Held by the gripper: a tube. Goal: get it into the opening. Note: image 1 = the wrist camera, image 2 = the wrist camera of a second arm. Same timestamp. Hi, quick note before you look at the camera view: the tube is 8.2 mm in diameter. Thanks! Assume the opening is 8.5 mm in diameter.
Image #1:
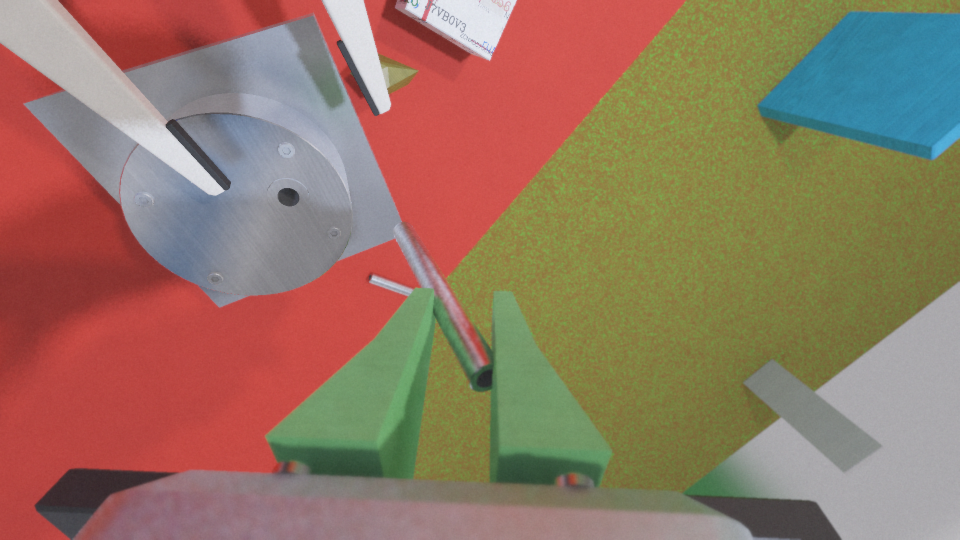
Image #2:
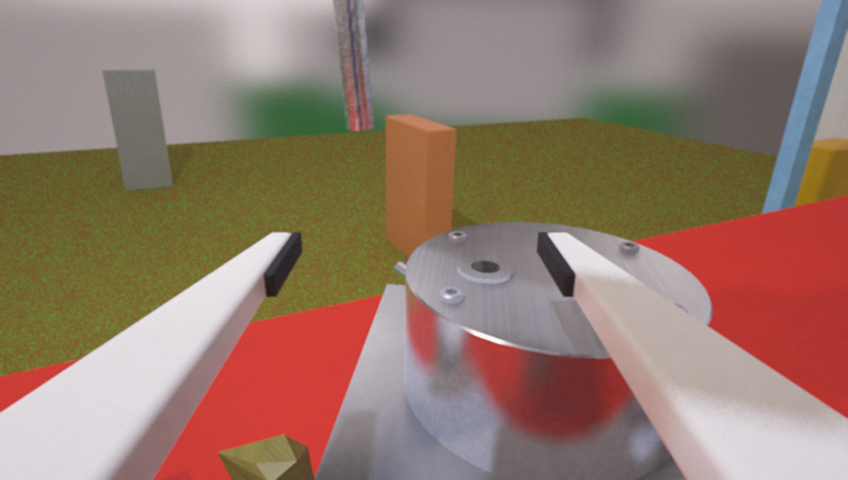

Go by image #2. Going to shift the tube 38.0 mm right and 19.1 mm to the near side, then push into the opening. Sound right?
Not yet. Tilt the tube's tail end 4° right and 3° to the far side, pivoting on its tip. Then make that move, and guide it straight in.

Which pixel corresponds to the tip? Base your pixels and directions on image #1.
x=403, y=231

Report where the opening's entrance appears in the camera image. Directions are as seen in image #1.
x=288, y=197

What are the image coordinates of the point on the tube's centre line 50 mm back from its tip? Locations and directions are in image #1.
x=441, y=298

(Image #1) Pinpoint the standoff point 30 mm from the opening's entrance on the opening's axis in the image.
x=284, y=229

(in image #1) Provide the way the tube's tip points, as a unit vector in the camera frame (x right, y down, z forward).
[-0.38, -0.47, 0.80]

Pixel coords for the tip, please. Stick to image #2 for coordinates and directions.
x=360, y=127

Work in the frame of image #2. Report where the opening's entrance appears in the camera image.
x=485, y=266

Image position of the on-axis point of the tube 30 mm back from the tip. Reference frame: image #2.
x=349, y=19

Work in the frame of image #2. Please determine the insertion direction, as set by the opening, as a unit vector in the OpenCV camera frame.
[-0.02, 0.93, 0.36]

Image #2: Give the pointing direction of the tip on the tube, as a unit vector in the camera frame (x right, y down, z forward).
[0.05, 0.91, 0.41]

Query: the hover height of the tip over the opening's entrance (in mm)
36.0 mm

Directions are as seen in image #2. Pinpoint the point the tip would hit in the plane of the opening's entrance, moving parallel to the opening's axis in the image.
x=362, y=238

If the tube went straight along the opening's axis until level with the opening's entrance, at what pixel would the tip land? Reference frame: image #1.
x=389, y=195
